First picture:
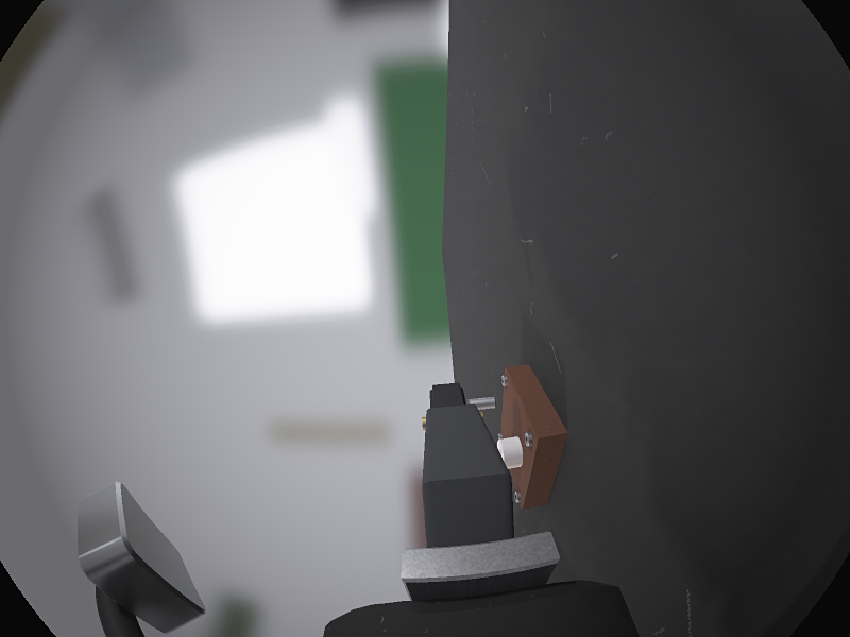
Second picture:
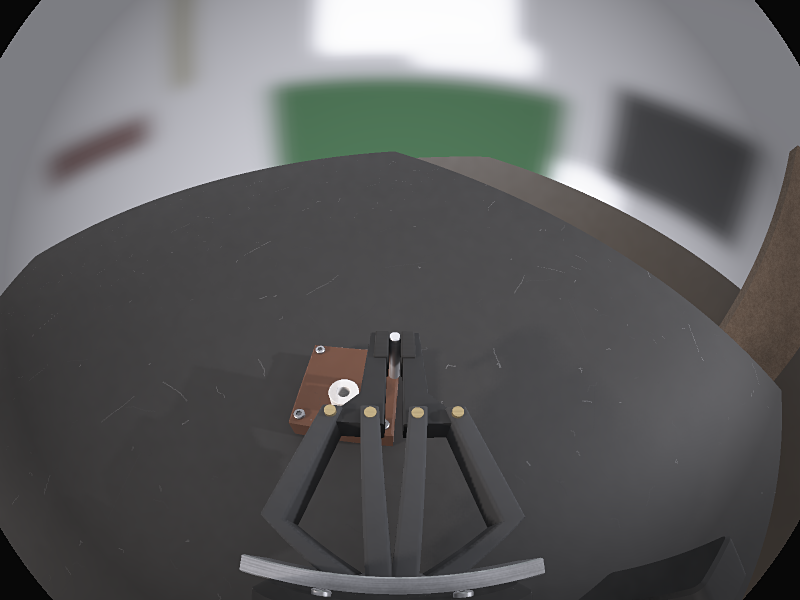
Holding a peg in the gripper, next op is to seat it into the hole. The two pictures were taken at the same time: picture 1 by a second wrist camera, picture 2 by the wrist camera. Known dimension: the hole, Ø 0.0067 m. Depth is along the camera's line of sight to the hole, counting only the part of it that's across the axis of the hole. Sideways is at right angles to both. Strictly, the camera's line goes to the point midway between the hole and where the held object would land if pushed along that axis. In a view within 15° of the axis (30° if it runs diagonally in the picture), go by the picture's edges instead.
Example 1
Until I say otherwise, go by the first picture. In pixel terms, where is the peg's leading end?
(494, 402)

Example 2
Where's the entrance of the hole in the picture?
(500, 454)

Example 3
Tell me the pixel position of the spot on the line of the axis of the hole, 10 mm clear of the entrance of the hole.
(480, 457)

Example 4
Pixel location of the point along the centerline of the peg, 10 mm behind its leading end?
(474, 404)

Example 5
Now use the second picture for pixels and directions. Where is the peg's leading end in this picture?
(394, 375)

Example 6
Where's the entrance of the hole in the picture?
(343, 391)

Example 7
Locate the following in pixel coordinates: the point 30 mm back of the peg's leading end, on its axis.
(395, 337)

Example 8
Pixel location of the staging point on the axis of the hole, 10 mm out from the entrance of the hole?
(341, 380)

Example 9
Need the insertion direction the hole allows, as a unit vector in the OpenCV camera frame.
[-0.02, 0.80, 0.60]

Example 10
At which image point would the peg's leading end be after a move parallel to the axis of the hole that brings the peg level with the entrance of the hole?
(394, 377)

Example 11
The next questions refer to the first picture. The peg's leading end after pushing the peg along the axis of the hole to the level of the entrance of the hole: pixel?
(497, 401)

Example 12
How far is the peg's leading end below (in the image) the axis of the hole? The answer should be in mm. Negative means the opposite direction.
-27

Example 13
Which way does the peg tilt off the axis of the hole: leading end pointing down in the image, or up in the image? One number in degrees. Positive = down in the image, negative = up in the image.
0
